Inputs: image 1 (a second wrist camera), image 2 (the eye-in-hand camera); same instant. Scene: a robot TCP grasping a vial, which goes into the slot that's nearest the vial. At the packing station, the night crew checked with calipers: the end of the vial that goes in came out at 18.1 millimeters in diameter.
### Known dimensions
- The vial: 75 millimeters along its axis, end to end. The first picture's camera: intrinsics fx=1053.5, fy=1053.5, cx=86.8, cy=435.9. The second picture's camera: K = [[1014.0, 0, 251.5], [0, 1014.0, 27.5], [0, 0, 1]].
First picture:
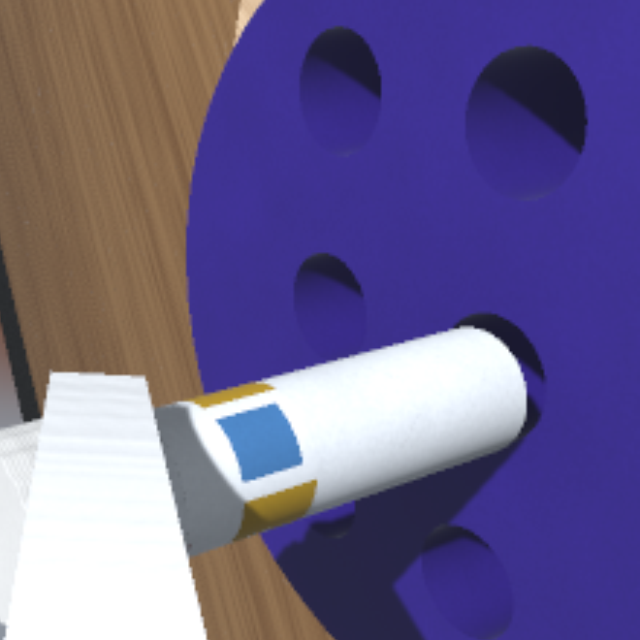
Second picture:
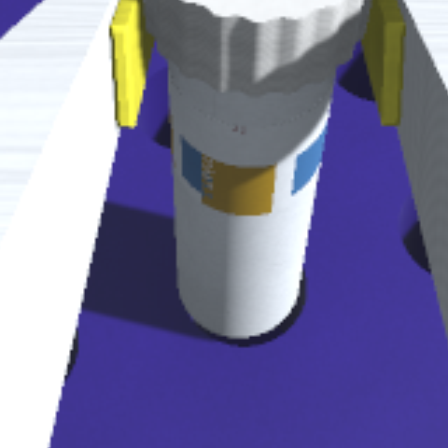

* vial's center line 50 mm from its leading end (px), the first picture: (183, 479)
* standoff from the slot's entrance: 2.4 mm

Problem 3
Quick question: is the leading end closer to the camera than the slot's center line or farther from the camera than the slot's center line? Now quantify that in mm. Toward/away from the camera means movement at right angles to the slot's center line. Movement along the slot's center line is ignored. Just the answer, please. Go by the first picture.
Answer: farther, 0.4 mm
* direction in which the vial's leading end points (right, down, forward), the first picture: [0.87, -0.24, 0.43]
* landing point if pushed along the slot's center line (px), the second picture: (238, 288)
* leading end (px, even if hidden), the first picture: (478, 389)

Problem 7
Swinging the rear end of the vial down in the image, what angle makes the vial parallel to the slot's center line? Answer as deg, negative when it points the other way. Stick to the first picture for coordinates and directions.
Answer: 1

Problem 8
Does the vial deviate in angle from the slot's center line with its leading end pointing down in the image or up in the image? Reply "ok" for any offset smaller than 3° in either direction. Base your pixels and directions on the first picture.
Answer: ok
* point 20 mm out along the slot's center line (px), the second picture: (242, 221)
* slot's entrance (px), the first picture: (490, 378)
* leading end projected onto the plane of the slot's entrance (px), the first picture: (490, 384)
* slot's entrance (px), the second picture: (244, 286)
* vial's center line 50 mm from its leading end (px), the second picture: (250, 86)

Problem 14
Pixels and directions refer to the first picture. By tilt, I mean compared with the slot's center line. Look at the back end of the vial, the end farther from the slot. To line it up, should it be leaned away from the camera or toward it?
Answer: Away
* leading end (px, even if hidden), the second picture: (238, 281)
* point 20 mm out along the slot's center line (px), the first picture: (381, 414)
